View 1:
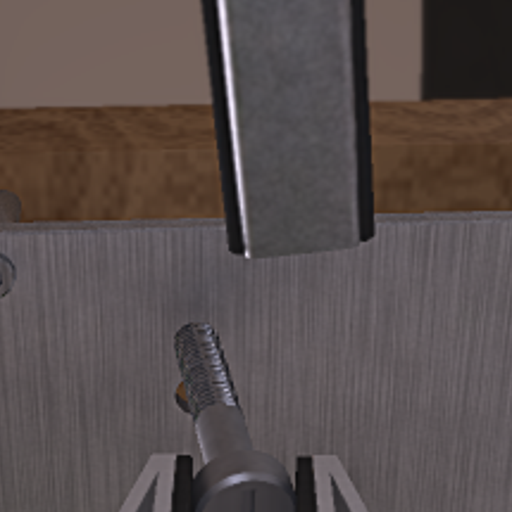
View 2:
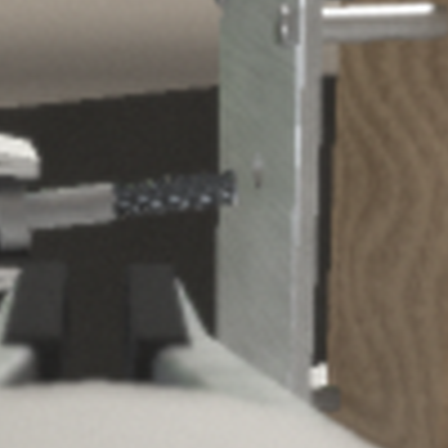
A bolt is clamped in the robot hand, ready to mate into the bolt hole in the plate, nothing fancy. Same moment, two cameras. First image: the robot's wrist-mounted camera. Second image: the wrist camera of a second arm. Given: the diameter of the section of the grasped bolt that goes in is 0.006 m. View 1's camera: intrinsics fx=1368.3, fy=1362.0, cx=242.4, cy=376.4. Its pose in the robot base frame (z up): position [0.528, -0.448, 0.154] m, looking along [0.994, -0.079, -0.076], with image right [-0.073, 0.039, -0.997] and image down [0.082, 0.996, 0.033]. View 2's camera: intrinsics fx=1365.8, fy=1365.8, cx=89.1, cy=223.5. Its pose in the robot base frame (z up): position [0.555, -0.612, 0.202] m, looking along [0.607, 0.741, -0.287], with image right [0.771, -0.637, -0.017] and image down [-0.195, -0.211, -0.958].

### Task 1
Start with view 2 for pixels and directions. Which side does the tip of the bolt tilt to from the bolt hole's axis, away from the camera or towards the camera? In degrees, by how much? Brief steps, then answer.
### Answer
If it were straight, the bolt would be seen about 78° from end-on
It's seen about 83° from end-on
Its back end leans 83 - 78 = 5° away from the camera, so its tip points towards the camera
Final answer: towards, 5°
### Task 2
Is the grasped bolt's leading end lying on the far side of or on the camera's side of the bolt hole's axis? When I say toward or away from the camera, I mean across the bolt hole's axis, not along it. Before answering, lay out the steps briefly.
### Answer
View 2: tip at (236, 186), bolt hole at (257, 170)
View 1: tip at (195, 340), bolt hole at (198, 395)
Let g be the gap along the axis, d the offset away from view 2's camera, and s the offset downward in view 2
s ≈ 2.4 mm
In view 2 it looks 3.4 mm out along the axis: 0.98 g + 0.22 d = 3.4
In view 1 it looks -7.1 mm out along the axis: 0.5 g + 0.85 d - 0.15 s = -7.1
Solving: g = 6.0 mm, d = -11.5 mm
Final answer: camera's side
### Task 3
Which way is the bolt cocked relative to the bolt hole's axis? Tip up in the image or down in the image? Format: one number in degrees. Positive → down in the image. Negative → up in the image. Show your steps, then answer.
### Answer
Tip at (236, 186)
30 mm back along its center line: (46, 209)
If it were straight, that would be at (45, 195)
The difference has a component of 14.7 px down in the image
At about 6.44 px/mm, that's 14.7 / 6.44 = 2.3 mm
Its back end leans asin(2.3 / 30) = 4° that way, so its tip points up in the image
Final answer: -4
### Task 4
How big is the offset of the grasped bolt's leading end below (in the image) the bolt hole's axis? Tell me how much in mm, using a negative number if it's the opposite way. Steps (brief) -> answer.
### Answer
Tip at (236, 186), bolt hole at (257, 170)
Gap along the axis ≈ 6.0 mm
Pushed straight in, it lands at (274, 184)
Its miss has a component of 15.1 px down in the image
Scale that way ≈ 6.21 px/mm
Offset = 15.1 / 6.21 = 2.4 mm
Final answer: 2.4
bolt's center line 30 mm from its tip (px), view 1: (235, 476)
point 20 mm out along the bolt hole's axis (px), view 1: (207, 474)
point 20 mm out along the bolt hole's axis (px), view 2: (137, 175)
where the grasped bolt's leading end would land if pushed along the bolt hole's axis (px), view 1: (193, 319)
